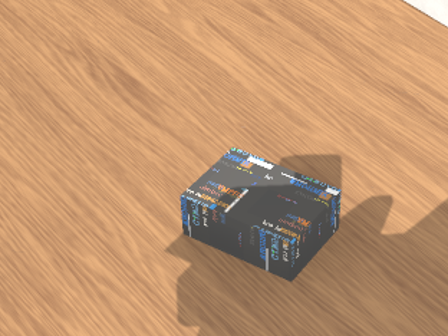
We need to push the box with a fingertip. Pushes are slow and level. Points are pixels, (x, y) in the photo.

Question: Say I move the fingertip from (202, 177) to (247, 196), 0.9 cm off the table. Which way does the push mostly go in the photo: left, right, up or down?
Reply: right

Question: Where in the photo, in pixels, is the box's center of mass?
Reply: (261, 212)

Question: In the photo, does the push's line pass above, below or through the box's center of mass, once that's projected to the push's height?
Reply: Above it

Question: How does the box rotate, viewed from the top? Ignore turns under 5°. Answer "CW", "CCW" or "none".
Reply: CW
